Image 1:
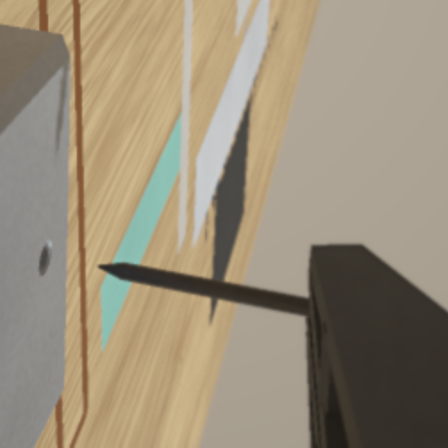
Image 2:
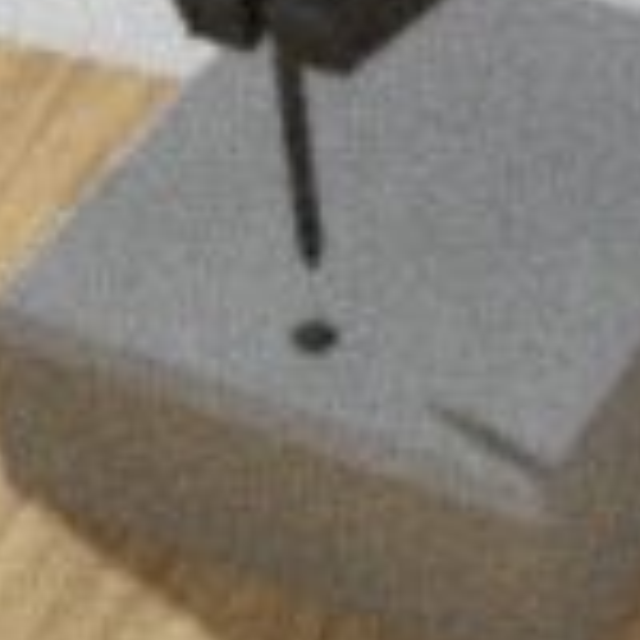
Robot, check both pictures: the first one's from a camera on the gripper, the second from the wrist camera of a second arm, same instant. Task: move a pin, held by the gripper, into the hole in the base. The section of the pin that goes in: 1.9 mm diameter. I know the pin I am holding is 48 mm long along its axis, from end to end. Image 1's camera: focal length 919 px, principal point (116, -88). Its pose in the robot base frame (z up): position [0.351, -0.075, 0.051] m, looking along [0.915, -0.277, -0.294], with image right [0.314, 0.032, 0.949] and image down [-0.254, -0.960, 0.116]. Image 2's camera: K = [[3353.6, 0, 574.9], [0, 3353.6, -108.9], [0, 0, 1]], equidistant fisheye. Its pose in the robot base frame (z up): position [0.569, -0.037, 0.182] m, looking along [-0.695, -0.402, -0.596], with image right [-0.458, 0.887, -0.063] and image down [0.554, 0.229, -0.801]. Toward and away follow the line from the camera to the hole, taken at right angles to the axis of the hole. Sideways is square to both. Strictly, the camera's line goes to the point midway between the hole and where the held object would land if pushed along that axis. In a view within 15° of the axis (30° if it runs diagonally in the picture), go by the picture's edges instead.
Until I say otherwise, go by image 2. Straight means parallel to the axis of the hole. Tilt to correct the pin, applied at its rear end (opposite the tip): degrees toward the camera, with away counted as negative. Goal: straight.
-2°
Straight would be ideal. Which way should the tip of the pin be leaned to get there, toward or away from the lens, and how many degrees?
Toward the lens, 2°
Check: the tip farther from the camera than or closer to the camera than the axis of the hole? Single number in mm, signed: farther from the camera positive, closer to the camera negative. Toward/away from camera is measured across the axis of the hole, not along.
-0.3
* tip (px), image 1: (97, 266)
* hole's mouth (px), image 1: (45, 257)
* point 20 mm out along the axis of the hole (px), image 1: (224, 301)
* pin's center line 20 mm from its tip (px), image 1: (284, 302)
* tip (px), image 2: (314, 274)
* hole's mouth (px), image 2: (316, 335)
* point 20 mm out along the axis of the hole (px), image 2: (282, 120)
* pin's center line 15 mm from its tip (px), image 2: (293, 115)
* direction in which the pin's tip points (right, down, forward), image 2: [0.04, 0.78, 0.62]
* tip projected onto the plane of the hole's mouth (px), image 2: (324, 337)
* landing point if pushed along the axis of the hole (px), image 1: (45, 253)
